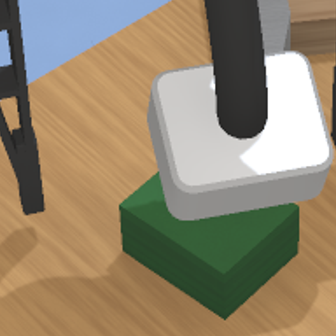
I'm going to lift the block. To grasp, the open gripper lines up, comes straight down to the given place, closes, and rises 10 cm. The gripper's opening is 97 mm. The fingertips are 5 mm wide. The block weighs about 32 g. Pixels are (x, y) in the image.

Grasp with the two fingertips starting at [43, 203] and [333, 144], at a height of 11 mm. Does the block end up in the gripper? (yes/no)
no
